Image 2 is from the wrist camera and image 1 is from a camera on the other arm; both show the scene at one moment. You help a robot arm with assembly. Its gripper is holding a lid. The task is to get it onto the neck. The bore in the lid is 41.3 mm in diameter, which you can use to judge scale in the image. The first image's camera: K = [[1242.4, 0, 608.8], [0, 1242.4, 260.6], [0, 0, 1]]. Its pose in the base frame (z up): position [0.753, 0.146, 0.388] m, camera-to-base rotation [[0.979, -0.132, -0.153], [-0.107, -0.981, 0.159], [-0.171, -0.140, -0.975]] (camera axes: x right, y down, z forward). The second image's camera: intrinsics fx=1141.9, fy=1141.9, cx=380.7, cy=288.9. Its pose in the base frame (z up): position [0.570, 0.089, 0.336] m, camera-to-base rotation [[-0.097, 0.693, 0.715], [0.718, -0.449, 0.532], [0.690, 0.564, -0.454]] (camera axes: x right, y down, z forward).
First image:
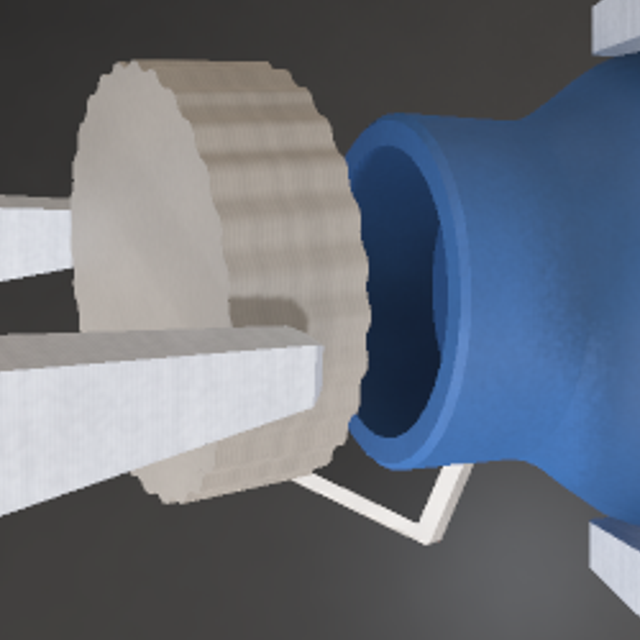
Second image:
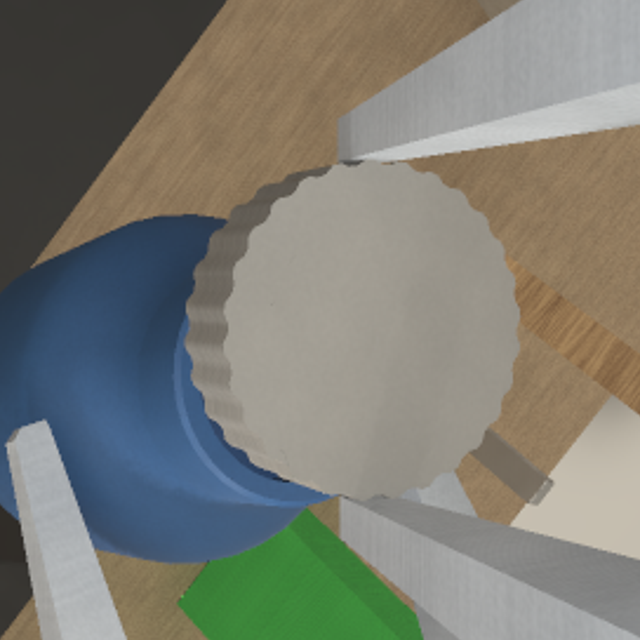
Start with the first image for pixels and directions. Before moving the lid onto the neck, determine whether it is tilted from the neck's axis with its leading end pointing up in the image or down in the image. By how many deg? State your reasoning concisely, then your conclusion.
Leading end at (267, 270)
10 mm back along its center line: (179, 280)
If it were straight, that would be at (175, 271)
The difference has a component of 9.1 px down in the image
At about 9.36 px/mm, that's 9.1 / 9.36 = 1.0 mm
Its rear end leans asin(1.0 / 10) = 6° that way, so its leading end points up in the image
So: Up, 6°
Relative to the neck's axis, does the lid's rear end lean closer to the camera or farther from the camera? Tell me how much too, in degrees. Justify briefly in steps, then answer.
If it were straight, the lid would be seen about 71° from end-on
It's seen about 66° from end-on
Its rear end leans 71 - 66 = 5° closer to the camera, so its leading end points farther from the camera
So: Closer, 5°
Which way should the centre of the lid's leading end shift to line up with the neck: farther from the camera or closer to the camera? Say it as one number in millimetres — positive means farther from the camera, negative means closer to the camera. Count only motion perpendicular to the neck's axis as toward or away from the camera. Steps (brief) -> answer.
The first image: leading end at (267, 270), neck at (382, 291)
The second image: leading end at (335, 326), neck at (297, 374)
Let g be the gap along the axis, d the offset away from the first image's camera, and s the offset downward in the first image
s ≈ -2.4 mm
In the first image it looks 12.6 mm out along the axis: 0.92 g + 0.4 d = 12.6
In the second image it looks -6.4 mm across the axis (down is positive): -0.97 d + 0.23 s = -6.4
Solving: g = 11.1 mm, d = 6.0 mm
So: -6.0
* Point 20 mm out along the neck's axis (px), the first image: (202, 293)
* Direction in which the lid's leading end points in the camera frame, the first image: [0.77, -0.10, 0.64]
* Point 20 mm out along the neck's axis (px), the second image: (367, 366)
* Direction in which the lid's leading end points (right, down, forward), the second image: [-0.49, -0.01, 0.87]
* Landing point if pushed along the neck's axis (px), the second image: (298, 332)
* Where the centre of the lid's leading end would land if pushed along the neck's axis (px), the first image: (361, 270)
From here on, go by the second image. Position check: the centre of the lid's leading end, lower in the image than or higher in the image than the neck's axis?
Higher
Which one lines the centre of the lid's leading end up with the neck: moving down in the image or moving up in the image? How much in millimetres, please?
Down, 6.3 mm
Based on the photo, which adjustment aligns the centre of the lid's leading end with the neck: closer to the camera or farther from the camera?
Closer
